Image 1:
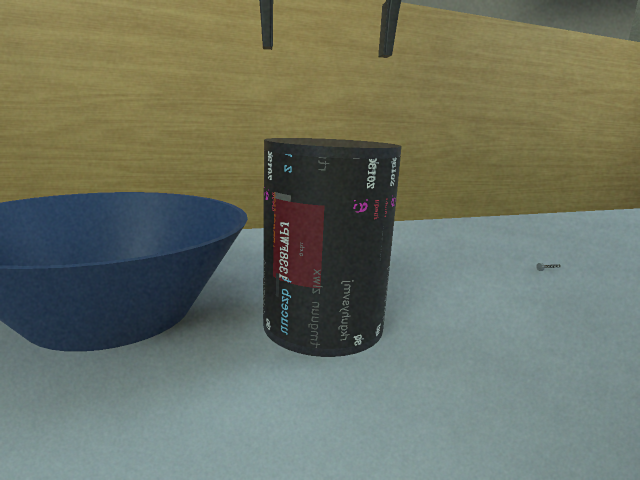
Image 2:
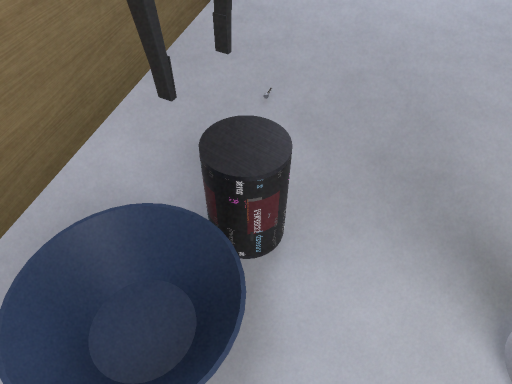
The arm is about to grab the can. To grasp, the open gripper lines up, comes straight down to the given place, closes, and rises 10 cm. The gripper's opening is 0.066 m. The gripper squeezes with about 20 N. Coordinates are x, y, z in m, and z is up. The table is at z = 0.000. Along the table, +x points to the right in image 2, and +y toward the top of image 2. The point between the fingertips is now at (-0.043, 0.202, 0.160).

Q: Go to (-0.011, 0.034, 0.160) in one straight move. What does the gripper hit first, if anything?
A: Nothing
